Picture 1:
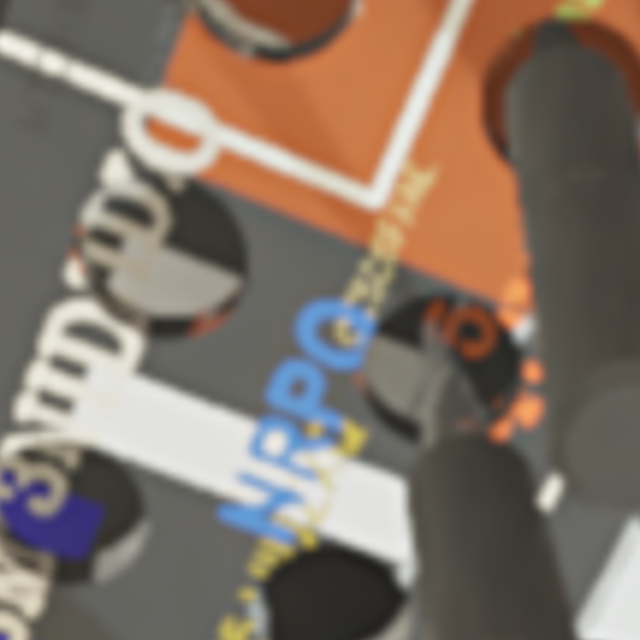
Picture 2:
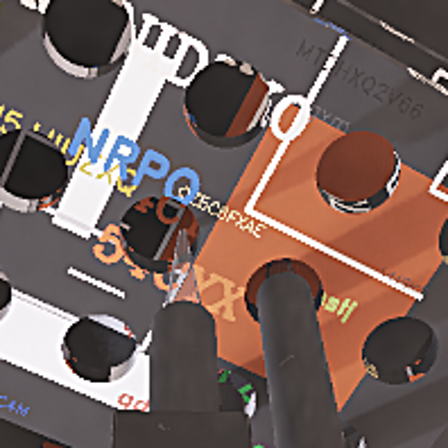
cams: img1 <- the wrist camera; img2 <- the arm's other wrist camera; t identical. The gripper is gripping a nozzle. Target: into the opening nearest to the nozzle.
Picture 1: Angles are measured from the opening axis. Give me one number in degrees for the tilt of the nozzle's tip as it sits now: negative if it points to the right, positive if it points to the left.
+4°

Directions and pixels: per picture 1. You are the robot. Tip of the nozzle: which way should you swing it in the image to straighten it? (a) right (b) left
a

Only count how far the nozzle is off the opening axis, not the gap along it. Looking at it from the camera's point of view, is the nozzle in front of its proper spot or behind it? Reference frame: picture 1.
front

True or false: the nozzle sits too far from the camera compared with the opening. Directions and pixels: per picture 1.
False

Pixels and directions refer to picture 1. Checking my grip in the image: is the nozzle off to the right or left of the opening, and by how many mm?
Left, 0.7 mm

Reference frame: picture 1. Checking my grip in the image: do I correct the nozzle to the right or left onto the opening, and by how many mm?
Right, 0.7 mm
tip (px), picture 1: (432, 329)
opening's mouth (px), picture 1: (443, 373)
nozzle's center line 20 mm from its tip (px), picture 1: (456, 433)
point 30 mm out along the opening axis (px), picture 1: (450, 543)
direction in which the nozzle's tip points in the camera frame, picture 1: [-0.14, -0.54, 0.83]
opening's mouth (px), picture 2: (159, 235)
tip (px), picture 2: (182, 232)
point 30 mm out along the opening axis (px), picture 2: (157, 318)
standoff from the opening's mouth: 0.2 mm
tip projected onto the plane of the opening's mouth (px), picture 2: (182, 232)
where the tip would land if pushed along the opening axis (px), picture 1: (432, 328)

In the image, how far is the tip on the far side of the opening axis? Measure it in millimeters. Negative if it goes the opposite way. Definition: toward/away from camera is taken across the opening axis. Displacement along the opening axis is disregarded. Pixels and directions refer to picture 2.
-0.6

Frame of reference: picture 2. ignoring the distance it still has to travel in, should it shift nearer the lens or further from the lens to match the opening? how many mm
further from the lens, 0.6 mm
